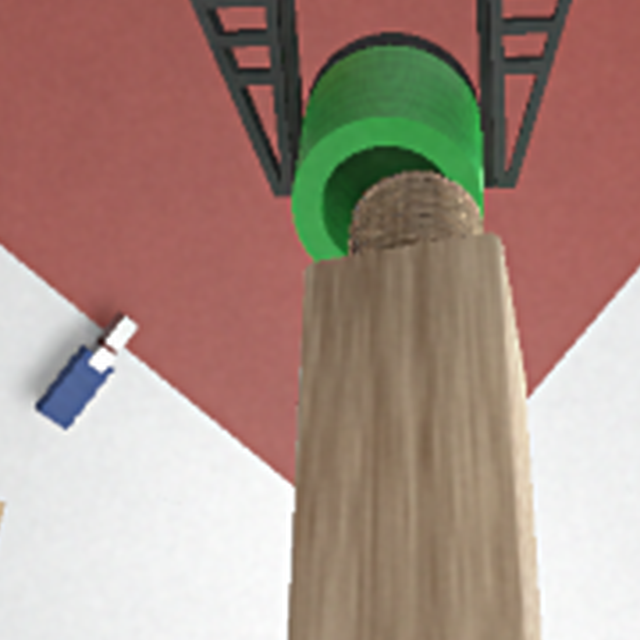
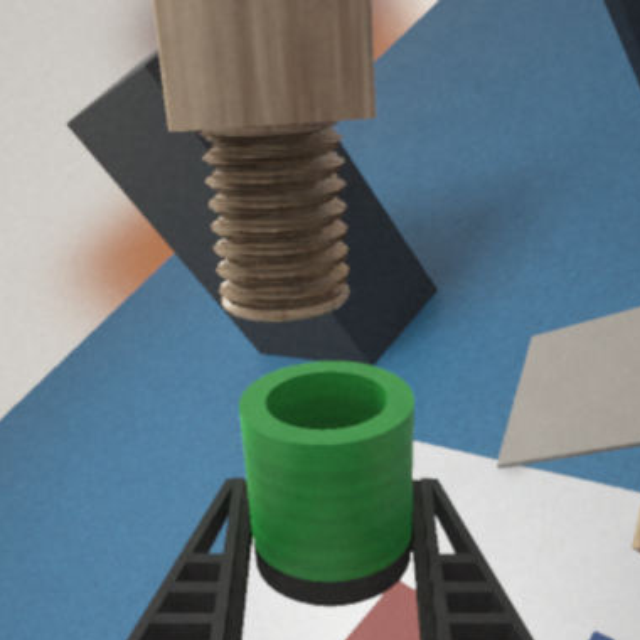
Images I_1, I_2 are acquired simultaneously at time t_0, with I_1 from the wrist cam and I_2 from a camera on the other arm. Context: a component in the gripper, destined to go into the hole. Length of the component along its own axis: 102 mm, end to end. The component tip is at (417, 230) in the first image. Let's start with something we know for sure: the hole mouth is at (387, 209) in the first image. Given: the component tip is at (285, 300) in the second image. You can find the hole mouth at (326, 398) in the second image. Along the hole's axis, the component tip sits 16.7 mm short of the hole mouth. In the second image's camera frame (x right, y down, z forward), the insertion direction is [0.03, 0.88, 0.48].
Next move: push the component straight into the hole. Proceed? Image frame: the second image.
No. Tilt the component's rear end 2° towards the camera, pivoting on its leading end. Shift the component 5 mm right and 5 mm away from the camera. Then push it straight in.
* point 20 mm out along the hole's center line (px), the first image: (383, 288)
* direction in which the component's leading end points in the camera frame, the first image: [-0.01, -0.69, 0.73]
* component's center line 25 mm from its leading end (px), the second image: (267, 78)
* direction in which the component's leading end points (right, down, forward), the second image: [0.05, 0.89, 0.45]
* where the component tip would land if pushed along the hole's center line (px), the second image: (293, 418)
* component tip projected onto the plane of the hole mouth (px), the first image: (419, 167)
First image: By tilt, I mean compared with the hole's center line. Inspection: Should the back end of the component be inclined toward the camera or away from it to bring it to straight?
The back end should be inclined 2° toward the camera.
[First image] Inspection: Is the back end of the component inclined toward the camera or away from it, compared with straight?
The back end is inclined 2° away from the camera.
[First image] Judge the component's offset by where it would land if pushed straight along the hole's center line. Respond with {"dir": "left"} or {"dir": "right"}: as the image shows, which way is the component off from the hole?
{"dir": "right"}
